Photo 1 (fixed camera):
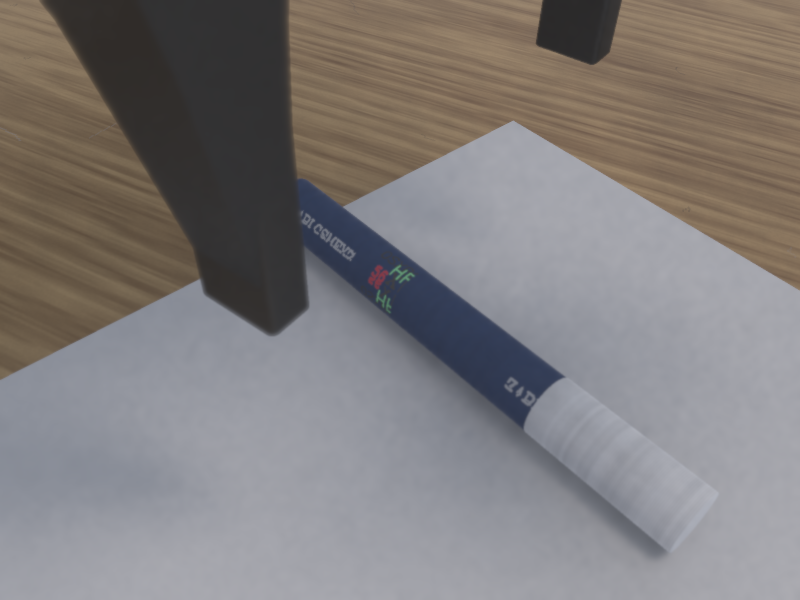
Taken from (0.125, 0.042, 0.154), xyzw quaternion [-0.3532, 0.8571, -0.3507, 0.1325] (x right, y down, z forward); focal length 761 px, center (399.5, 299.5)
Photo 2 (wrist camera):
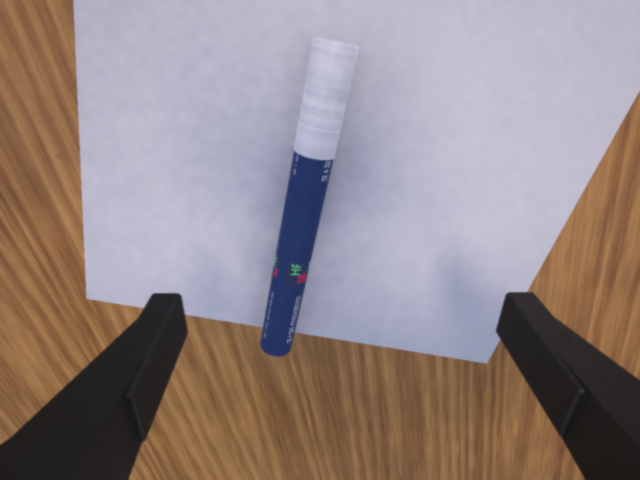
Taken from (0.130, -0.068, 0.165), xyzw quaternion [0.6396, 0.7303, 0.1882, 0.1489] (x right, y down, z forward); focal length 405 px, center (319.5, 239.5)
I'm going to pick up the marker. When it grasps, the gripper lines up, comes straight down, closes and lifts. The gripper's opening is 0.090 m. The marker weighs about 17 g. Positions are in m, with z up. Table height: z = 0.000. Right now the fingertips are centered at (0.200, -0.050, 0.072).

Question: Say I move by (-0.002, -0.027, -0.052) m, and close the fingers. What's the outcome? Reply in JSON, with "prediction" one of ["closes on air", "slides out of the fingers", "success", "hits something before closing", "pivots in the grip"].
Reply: {"prediction": "closes on air"}

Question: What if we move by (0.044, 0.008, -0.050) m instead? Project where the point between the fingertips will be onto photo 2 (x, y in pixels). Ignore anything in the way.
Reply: (336, 322)

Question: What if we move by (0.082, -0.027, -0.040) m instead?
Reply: (250, 395)

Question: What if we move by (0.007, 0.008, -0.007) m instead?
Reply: (362, 319)

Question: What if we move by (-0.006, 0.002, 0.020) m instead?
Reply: (365, 346)

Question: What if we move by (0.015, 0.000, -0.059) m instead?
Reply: (328, 255)

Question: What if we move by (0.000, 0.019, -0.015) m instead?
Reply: (399, 289)

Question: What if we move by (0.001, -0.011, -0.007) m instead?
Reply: (306, 297)

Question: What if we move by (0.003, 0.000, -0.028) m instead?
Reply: (336, 270)
